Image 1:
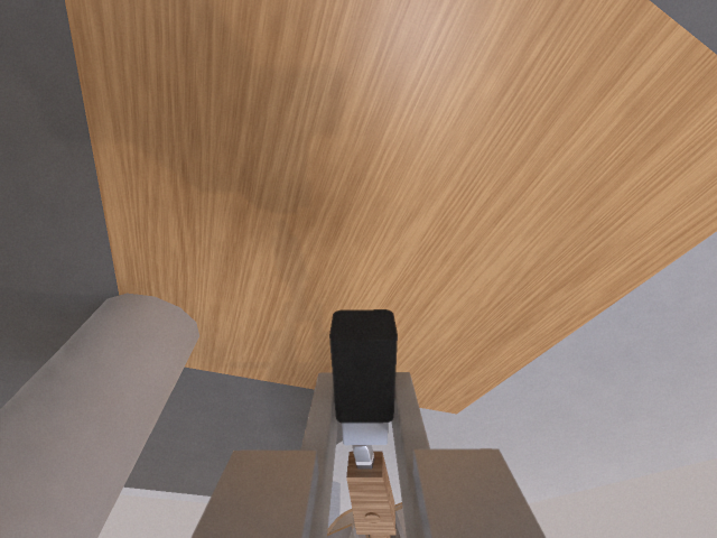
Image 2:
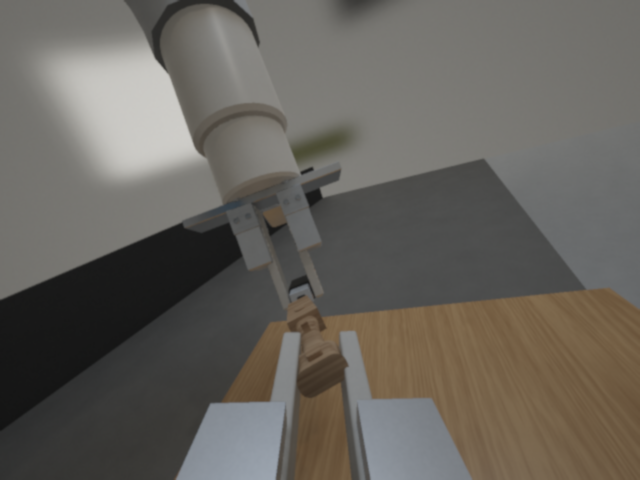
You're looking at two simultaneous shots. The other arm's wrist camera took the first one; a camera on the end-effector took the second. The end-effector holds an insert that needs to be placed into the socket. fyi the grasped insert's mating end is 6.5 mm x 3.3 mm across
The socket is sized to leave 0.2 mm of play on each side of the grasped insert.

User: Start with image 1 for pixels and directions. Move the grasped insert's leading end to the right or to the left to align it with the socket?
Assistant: Right

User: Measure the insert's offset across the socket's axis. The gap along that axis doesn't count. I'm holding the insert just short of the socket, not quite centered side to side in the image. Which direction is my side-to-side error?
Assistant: Leftward.

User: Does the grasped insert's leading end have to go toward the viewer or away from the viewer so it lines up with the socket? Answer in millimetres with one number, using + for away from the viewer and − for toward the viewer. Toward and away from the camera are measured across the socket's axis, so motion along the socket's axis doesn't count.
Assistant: 0.0

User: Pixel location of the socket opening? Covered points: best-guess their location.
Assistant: [365, 429]

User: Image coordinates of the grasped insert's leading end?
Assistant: [360, 442]

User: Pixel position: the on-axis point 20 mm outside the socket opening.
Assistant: [365, 469]

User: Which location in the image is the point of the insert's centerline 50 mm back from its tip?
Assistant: [377, 525]

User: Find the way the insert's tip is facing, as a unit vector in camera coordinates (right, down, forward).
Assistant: [-0.14, -0.90, -0.41]

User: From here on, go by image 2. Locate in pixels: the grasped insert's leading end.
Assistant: [299, 301]

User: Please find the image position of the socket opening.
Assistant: [301, 298]

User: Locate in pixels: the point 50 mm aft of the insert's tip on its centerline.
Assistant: [308, 330]

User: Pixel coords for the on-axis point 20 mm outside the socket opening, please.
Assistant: [300, 308]

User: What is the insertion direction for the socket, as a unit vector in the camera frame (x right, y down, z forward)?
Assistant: [-0.05, -0.04, 1.00]

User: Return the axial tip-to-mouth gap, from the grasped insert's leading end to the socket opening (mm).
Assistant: 6.0 mm

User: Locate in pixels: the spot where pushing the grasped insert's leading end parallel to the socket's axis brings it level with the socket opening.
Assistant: [299, 299]

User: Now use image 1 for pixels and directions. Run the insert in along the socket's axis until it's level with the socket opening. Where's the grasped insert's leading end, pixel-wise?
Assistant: [360, 430]

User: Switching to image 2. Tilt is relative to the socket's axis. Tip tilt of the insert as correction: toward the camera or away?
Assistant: As correction, the tip should be tilted 3° toward the camera.
